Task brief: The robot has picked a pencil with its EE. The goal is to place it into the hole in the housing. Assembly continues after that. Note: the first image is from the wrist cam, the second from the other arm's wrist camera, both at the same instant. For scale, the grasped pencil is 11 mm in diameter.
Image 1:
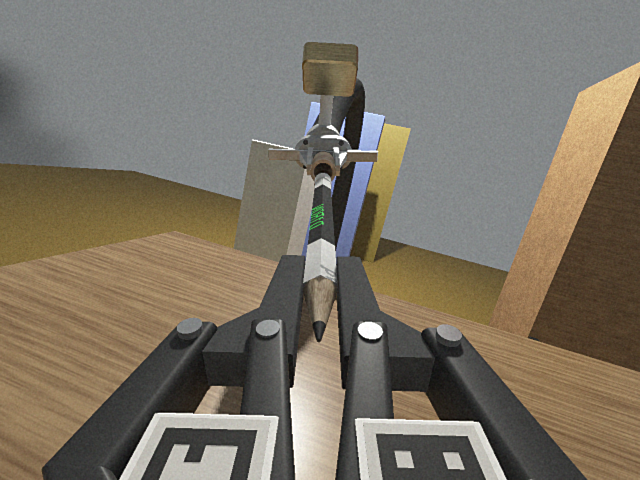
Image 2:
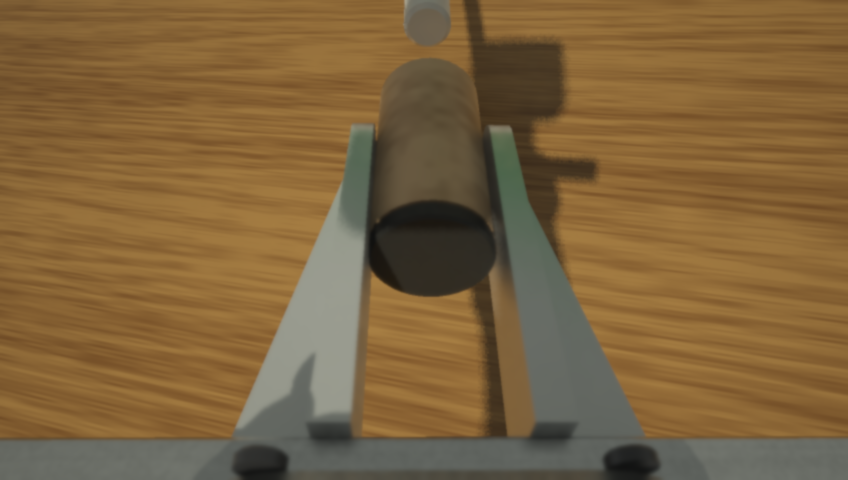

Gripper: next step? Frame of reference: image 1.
It's lined up and straight, so slide it straight in.
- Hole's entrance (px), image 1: [323, 172]
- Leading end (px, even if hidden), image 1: [322, 180]
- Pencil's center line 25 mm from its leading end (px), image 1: [322, 191]
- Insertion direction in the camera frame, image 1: [0.01, -0.42, 0.91]
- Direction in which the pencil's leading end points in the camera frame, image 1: [0.01, -0.42, 0.91]
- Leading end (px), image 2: [427, 27]
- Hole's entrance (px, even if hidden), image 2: [428, 101]
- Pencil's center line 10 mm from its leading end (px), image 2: [427, 7]
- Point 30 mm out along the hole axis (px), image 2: [427, 26]
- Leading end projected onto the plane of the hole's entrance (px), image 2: [428, 99]
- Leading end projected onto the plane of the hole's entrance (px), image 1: [323, 171]
